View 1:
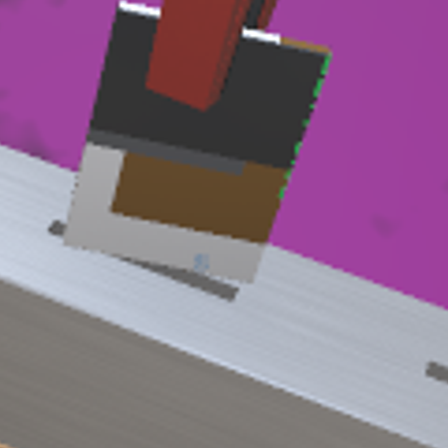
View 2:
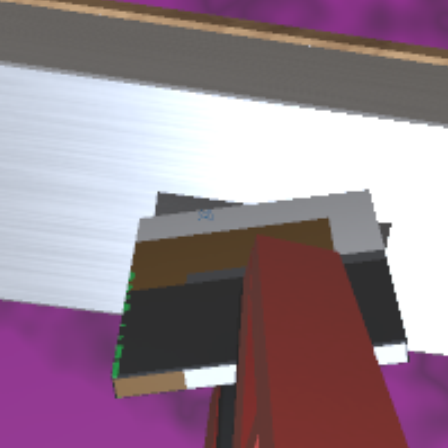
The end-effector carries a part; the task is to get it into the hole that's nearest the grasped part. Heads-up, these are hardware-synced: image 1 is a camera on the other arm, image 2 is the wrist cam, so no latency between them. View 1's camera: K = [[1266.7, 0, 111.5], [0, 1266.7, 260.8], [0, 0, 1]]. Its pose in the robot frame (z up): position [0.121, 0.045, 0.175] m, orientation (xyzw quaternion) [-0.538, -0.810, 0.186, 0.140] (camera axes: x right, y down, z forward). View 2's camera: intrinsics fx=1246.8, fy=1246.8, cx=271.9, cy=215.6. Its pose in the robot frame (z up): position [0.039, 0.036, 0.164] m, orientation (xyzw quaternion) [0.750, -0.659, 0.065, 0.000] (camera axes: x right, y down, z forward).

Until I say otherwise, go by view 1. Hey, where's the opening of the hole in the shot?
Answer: (142, 259)
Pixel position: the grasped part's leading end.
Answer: (157, 260)
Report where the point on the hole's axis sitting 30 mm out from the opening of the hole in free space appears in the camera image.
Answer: (198, 51)
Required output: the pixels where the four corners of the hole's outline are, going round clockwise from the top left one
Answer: (55, 219), (239, 288), (232, 302), (46, 231)
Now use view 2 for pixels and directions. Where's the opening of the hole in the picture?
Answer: (273, 221)
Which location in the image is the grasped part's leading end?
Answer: (255, 212)
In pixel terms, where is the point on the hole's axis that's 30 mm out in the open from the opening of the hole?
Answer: (285, 354)
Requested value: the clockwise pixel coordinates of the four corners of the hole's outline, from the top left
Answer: (157, 191), (391, 223), (386, 249), (153, 219)
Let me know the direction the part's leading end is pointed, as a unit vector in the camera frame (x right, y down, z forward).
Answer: [-0.02, -0.40, 0.92]
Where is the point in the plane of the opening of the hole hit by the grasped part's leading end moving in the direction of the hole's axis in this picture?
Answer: (255, 205)
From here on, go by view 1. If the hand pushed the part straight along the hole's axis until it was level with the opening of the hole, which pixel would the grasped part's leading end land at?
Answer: (154, 272)
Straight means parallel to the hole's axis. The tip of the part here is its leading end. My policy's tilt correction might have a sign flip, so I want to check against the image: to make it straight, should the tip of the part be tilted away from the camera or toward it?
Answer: The tip should be tilted away from the camera.
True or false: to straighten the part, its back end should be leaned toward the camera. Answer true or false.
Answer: true
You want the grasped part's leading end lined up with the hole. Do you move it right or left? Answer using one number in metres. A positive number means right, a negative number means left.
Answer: -0.002
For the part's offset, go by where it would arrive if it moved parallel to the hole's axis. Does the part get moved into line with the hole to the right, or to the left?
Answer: left
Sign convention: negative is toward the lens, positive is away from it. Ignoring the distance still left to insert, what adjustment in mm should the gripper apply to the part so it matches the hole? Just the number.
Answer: 2
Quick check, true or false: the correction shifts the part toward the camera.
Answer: False
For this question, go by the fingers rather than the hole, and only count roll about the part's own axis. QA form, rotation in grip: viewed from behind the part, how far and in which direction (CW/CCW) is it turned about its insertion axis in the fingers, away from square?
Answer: 21.2° CCW
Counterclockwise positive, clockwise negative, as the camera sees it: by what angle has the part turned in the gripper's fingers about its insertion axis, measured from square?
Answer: 21.2°
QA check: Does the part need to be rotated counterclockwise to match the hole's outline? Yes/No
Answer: No
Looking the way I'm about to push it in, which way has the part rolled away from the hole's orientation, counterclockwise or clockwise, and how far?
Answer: Counterclockwise, 16.3°.
